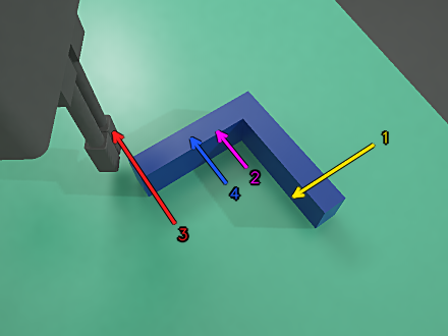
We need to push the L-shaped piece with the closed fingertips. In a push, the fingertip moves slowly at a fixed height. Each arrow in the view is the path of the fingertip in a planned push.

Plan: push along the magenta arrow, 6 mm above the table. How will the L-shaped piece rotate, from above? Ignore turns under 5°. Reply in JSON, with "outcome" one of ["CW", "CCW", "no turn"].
{"outcome": "no turn"}
